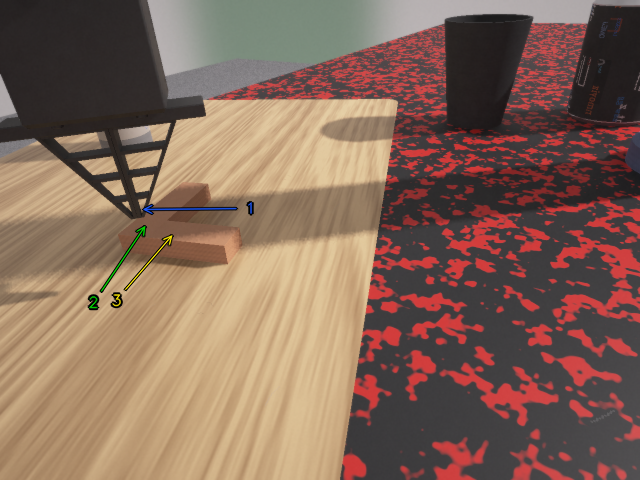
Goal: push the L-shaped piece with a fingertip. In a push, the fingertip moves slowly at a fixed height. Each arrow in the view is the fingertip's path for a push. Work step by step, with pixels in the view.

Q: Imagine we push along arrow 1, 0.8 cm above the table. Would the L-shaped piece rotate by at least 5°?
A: Center of mass: (179, 224)
Path: (236, 208) to (144, 209)
Looking along the push, its line passes 1.9 cm right of the center of mass.
Pushing on the right turns it counterclockwise.
Answer: Yes.
